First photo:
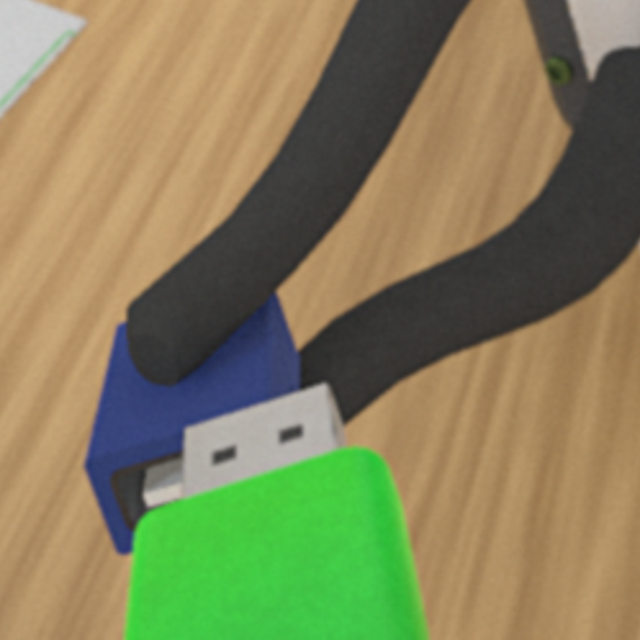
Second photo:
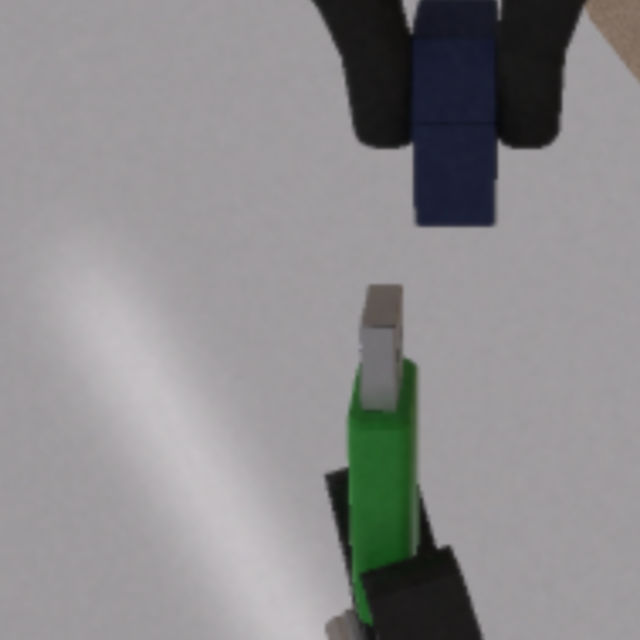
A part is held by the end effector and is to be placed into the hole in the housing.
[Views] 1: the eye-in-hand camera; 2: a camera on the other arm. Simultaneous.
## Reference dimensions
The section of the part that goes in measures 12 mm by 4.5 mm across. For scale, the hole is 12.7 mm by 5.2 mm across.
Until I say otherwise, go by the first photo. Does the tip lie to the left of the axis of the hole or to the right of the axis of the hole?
Right
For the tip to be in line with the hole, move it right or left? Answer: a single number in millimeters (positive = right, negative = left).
-5.7
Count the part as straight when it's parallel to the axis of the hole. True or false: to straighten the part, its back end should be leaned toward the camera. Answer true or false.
false
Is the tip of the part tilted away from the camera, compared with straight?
Yes
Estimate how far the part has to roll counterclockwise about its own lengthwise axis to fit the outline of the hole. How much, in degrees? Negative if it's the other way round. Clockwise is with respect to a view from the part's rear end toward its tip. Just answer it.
0
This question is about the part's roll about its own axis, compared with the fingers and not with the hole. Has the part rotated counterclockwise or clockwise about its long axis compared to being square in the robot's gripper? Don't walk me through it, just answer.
Counterclockwise
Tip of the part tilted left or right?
Left
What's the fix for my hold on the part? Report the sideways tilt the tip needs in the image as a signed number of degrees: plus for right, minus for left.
2°
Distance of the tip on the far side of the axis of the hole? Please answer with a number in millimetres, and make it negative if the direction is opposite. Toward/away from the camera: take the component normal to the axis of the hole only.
-12.1
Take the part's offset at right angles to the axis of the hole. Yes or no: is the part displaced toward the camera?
Yes
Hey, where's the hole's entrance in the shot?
[193, 482]
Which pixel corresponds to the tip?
[264, 429]
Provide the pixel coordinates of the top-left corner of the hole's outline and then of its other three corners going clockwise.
[115, 477], [252, 437], [270, 488], [134, 527]
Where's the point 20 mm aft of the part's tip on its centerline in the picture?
[272, 598]
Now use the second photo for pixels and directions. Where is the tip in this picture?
[381, 304]
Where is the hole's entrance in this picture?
[457, 197]
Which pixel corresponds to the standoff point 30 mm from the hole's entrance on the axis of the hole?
[459, 397]
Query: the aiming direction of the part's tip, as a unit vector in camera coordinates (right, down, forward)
[0.02, -0.91, -0.40]
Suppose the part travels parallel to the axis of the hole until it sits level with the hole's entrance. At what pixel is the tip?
[378, 229]
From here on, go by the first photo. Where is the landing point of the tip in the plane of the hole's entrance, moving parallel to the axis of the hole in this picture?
[266, 360]
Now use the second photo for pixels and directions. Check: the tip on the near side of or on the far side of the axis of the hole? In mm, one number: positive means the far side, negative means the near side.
-9.1
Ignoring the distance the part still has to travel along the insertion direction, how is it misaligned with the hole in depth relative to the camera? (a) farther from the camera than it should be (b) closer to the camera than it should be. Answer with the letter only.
b
